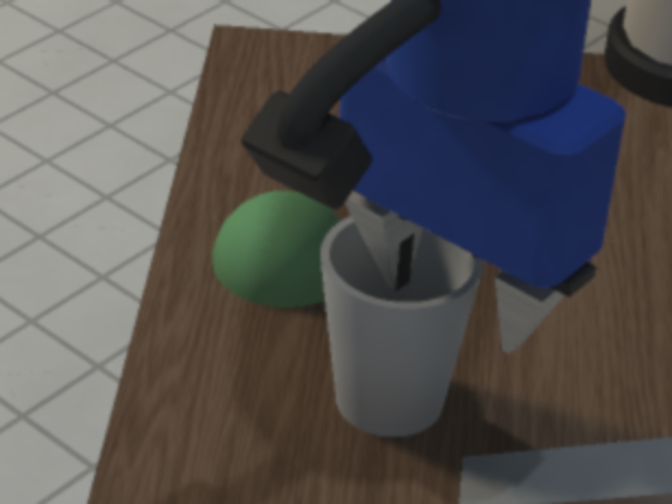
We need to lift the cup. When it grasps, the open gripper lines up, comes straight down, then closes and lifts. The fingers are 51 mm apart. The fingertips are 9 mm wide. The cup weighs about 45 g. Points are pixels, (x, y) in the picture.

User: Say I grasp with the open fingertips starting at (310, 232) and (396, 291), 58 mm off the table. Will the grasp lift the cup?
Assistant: Yes.
